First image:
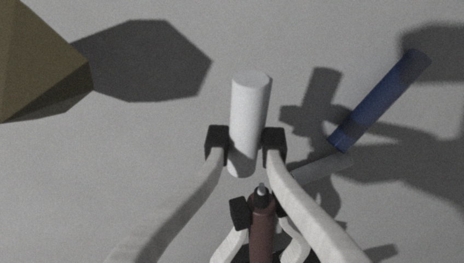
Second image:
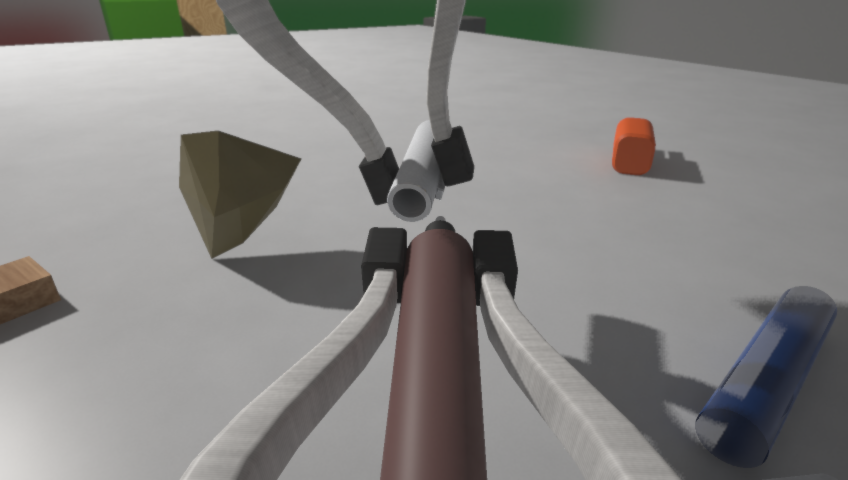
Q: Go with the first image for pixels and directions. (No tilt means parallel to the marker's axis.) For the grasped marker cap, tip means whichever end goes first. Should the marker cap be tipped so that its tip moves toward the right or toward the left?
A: Its tip should move toward the right.
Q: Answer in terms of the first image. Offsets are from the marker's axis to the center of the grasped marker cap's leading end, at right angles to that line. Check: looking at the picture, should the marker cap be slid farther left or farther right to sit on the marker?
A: Farther right
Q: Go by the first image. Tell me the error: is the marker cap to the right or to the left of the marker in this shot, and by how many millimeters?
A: To the left, 10.2 millimeters
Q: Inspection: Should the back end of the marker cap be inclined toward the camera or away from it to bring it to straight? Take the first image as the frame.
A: The back end should be inclined 2° toward the camera.
